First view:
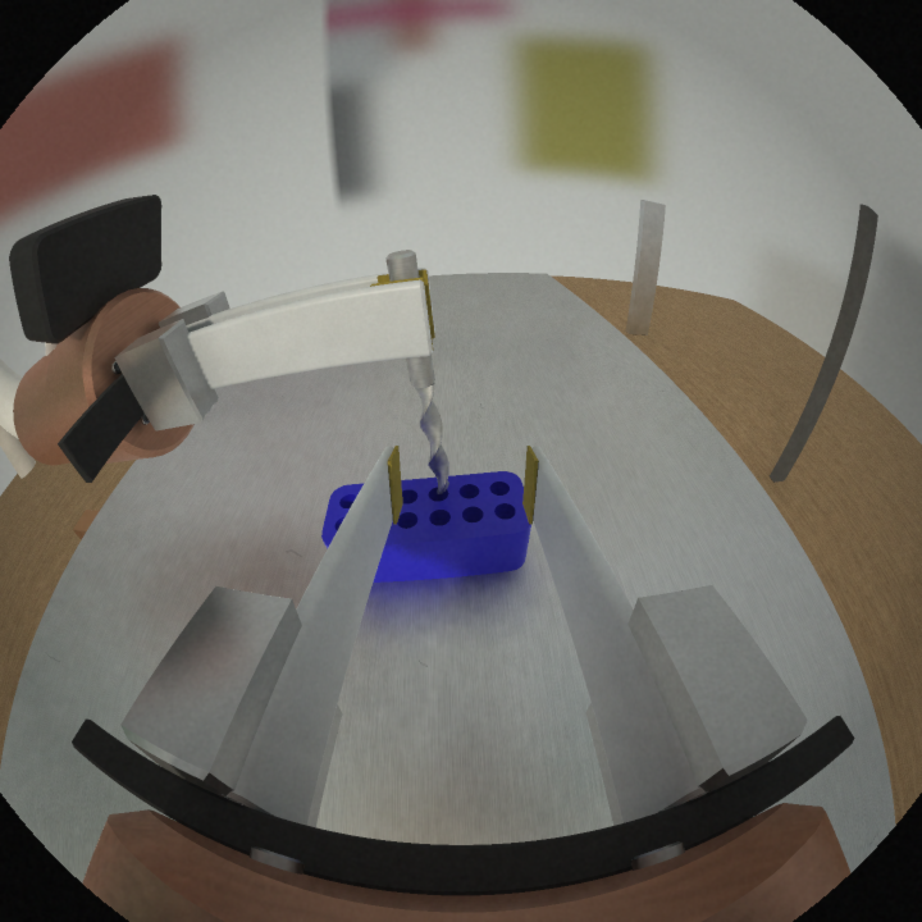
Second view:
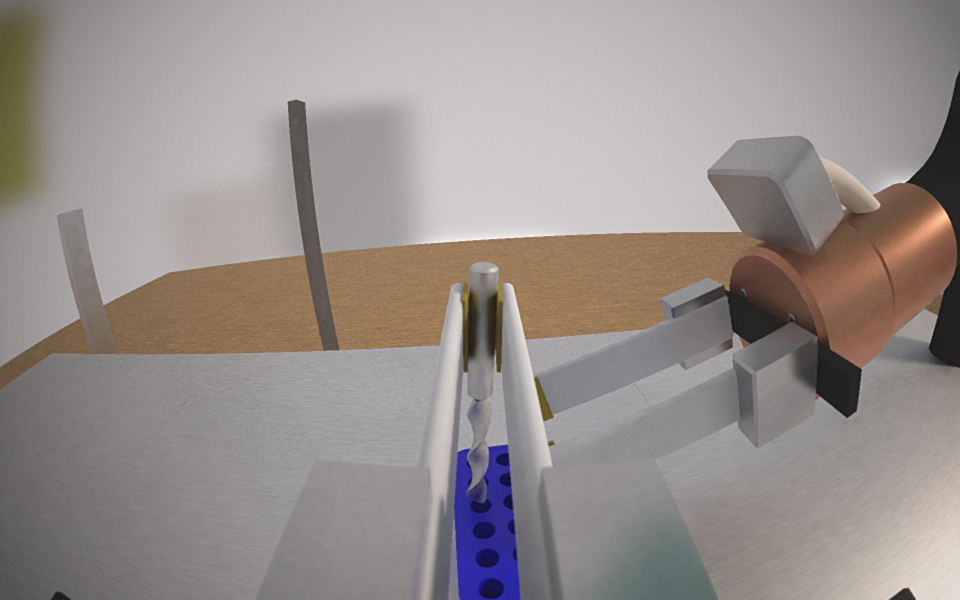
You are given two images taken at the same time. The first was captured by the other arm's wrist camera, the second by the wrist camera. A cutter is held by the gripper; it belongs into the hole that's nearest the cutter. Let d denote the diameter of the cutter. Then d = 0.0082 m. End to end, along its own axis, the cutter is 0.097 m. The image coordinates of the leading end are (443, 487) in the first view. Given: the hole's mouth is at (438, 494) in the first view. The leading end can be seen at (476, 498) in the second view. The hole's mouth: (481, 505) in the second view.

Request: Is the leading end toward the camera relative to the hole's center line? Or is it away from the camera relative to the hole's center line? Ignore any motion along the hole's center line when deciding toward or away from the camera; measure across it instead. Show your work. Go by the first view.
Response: The first view: leading end at (443, 487), hole at (438, 494)
The second view: leading end at (476, 498), hole at (481, 505)
Let g be the gap along the axis, d the offset away from the first view's camera, and s the offset to the right in the first view
s ≈ 2.3 mm
In the first view it looks 2.5 mm out along the axis: 0.7 g + 0.71 d - 0.01 s = 2.5
In the second view it looks -1.5 mm across the axis (right is positive): -1.0 d - 0.05 s = -1.5
Solving: g = 2.2 mm, d = 1.4 mm
Final answer: Away
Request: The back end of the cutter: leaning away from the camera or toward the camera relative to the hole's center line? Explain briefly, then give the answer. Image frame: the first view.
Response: If it were straight, the cutter would be seen about 45° from end-on
It's seen about 41° from end-on
Its back end leans 45 - 41 = 4° toward the camera, so its leading end points away from the camera
Final answer: Toward
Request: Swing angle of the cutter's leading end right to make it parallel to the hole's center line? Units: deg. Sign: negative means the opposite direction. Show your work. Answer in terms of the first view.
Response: Leading end at (443, 487)
50 mm back along its center line: (424, 390)
If it were straight, that would be at (432, 383)
The difference has a component of 8.6 px left
At about 2.96 px/mm, that's 8.6 / 2.96 = 2.9 mm
Its back end leans asin(2.9 / 50) = 3° that way, so its leading end points right
Final answer: -3
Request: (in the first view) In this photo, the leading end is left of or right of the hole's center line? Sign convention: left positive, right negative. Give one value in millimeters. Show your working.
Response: Leading end at (443, 487), hole at (438, 494)
Gap along the axis ≈ 2.2 mm
Pushed straight in, it lands at (443, 491)
Its miss has a component of 5.4 px right
Scale that way ≈ 2.31 px/mm
Offset = 5.4 / 2.31 = 2.3 mm
Final answer: -2.3
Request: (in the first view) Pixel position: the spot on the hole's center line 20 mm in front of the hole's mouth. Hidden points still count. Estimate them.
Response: (434, 458)
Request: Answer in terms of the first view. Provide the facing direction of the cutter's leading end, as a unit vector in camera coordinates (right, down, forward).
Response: [0.09, 0.70, 0.71]
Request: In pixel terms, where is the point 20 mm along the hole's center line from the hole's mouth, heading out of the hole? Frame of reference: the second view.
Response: (477, 471)
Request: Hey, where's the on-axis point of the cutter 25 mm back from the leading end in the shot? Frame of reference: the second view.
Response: (477, 455)
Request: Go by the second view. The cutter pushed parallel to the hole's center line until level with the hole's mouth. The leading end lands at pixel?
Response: (476, 501)
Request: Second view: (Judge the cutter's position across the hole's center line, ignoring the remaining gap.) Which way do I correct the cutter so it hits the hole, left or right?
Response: right
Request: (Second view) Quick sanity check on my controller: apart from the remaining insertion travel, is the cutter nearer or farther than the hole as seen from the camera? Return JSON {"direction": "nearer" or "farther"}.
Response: {"direction": "farther"}
